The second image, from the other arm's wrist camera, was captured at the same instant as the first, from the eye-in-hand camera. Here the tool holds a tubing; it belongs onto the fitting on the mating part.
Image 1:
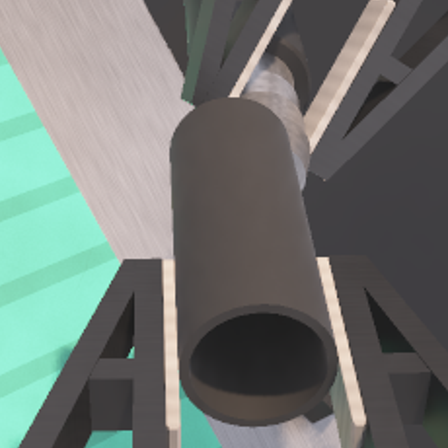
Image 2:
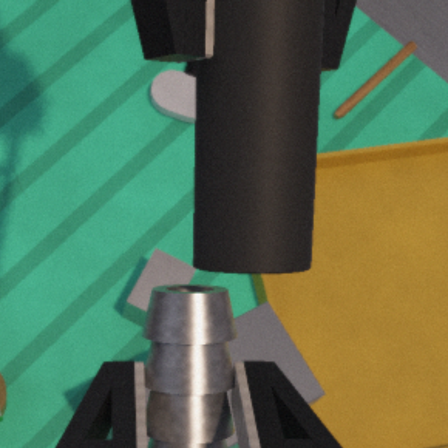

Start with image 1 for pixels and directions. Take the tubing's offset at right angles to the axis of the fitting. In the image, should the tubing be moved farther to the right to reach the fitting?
Yes
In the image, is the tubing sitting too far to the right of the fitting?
No
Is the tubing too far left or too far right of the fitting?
left
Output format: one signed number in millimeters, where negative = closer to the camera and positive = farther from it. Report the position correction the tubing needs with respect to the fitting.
7
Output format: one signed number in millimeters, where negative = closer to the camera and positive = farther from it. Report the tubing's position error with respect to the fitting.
-7
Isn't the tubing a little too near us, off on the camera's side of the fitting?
Yes
